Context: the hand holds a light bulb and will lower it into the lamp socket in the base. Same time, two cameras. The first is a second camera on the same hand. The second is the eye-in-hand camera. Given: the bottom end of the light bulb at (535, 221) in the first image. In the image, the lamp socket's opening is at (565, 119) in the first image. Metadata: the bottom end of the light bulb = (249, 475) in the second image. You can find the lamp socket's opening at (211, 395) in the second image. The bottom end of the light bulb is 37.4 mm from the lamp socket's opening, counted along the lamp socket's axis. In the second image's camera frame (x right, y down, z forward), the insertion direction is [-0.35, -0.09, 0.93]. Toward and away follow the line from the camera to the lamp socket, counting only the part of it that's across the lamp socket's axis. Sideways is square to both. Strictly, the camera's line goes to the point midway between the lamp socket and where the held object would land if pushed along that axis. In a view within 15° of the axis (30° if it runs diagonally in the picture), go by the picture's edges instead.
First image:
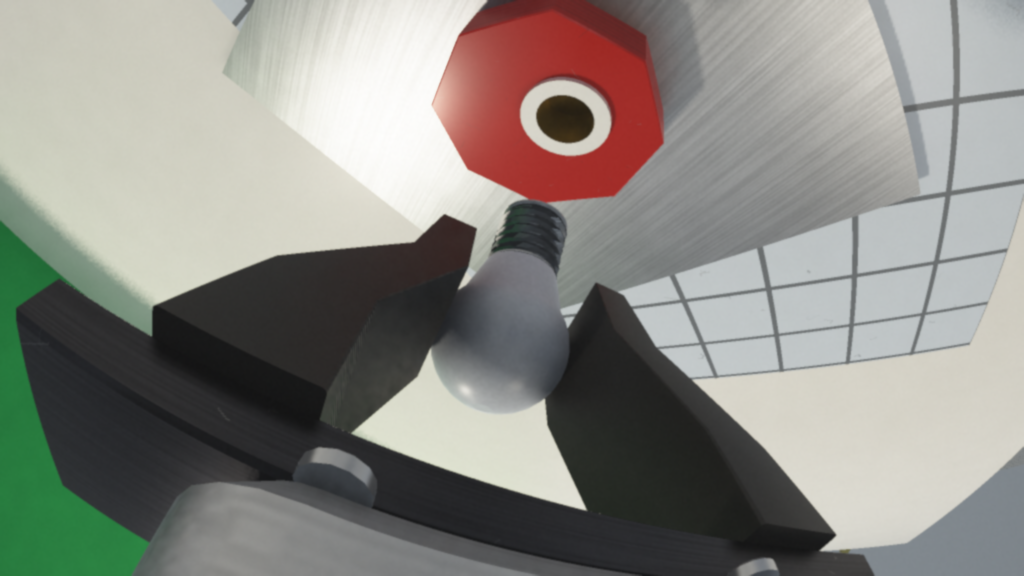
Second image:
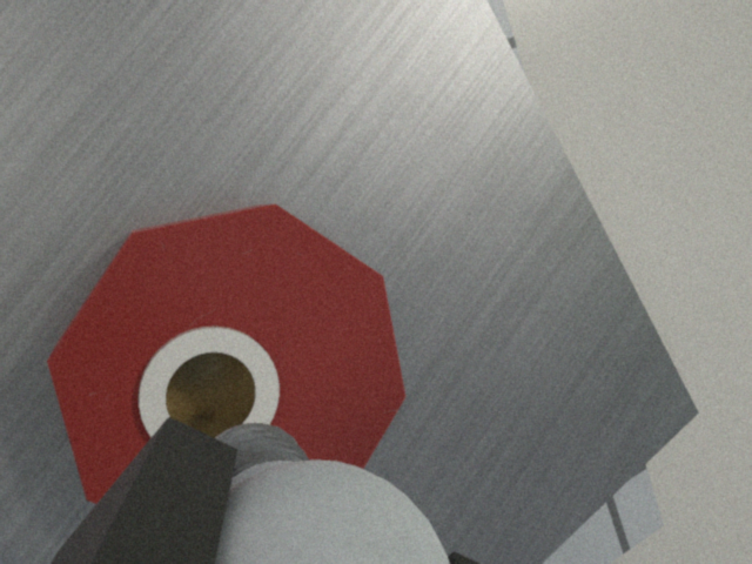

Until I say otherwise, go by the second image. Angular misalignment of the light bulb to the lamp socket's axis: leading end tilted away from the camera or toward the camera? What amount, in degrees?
0°
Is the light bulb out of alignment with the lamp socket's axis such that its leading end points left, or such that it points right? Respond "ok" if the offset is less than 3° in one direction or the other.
ok
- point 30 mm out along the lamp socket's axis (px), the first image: (543, 197)
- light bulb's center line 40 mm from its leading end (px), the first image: (483, 403)
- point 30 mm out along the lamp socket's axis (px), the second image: (238, 455)
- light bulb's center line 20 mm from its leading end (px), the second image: (285, 556)
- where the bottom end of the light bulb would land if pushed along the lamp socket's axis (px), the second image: (212, 394)
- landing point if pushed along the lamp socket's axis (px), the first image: (564, 120)
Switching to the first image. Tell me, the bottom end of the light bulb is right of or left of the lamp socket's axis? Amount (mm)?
left, 0.1 mm
